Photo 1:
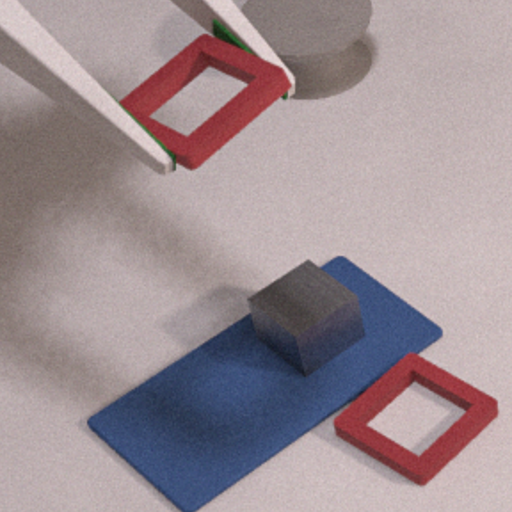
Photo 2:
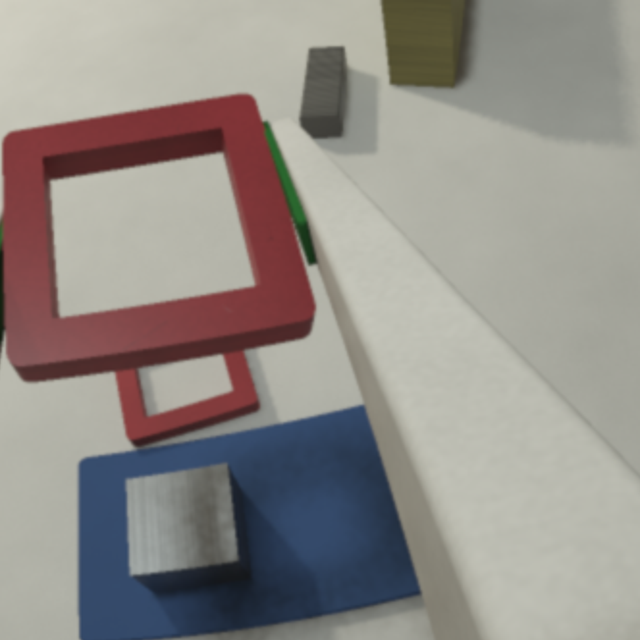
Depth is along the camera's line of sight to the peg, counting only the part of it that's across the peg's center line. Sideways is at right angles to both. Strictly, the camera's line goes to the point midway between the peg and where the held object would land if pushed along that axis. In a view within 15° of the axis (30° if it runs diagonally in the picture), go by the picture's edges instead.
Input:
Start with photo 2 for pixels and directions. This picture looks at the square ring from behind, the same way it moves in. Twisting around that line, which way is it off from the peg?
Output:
Counterclockwise.
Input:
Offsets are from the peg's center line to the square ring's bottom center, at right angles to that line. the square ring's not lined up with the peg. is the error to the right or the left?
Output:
to the right
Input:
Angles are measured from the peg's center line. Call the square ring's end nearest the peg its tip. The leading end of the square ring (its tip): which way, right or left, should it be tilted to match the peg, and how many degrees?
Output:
Right, 6°
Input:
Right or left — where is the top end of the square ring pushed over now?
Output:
It is pushed over to the right.
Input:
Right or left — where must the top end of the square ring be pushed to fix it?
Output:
It must be pushed to the left.
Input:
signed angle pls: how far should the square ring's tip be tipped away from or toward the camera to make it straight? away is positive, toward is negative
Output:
-11°
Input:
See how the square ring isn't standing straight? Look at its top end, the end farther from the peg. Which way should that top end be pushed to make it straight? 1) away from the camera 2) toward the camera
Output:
1
